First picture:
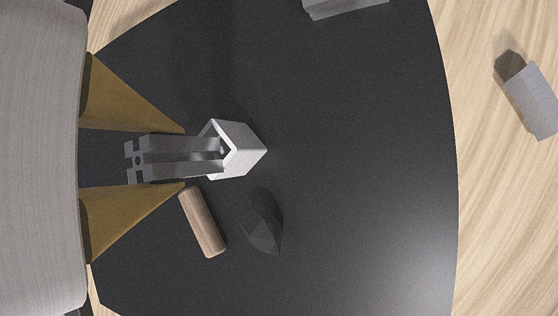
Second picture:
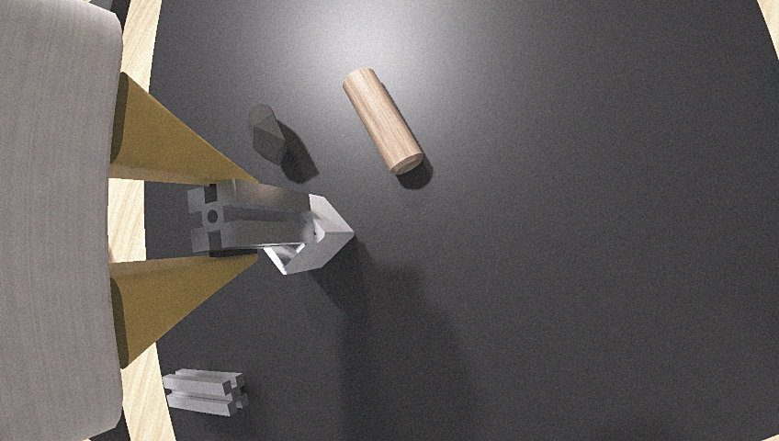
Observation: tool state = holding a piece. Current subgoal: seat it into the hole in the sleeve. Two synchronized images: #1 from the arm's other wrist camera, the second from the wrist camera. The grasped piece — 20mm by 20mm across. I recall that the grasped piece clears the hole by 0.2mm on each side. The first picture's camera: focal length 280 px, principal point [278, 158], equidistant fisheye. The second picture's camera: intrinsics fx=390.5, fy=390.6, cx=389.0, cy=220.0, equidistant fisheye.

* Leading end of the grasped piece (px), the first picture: [208, 157]
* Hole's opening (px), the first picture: [211, 149]
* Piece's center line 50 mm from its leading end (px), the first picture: [140, 160]
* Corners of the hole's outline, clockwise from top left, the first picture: [211, 124], [231, 149], [211, 174], [193, 149]
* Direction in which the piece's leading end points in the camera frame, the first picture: [0.42, -0.03, 0.91]
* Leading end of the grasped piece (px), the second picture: [290, 221]
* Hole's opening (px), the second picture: [286, 232]
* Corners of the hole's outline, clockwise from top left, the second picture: [287, 198], [316, 233], [285, 266], [257, 230]
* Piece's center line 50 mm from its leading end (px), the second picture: [215, 216]
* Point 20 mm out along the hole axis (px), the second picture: [260, 232]
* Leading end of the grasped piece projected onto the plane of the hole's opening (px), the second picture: [291, 221]
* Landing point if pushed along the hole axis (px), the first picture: [208, 157]
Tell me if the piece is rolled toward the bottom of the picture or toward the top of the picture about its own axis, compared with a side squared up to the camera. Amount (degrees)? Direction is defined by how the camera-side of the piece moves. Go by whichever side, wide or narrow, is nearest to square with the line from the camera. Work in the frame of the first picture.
Up, 7°
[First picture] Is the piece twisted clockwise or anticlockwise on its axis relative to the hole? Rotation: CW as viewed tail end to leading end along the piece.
Clockwise
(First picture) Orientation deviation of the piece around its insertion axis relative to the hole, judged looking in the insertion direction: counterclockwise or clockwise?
clockwise
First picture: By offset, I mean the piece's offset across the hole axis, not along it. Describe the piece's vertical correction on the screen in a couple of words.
Move it up
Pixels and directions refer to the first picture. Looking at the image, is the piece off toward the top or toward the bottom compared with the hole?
It's off toward the bottom of the image.
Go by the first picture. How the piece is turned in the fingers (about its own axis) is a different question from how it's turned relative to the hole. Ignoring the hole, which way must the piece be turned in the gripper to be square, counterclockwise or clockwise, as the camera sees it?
It must be turned clockwise in the gripper.
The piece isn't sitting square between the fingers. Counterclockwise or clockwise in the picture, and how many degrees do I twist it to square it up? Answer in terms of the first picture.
Clockwise, 9°
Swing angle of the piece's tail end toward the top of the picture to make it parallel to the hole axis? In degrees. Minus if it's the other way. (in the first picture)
0
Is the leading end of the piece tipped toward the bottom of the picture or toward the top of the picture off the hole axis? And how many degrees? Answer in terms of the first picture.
0°
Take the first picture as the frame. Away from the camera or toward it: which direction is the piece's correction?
Toward the camera.
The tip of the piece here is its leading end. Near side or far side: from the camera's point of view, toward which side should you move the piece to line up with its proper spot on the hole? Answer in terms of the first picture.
Near side
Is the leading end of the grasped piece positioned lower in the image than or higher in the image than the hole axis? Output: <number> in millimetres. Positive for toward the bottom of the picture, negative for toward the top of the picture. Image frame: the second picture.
-4.8
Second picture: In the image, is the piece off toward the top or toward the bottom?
Top
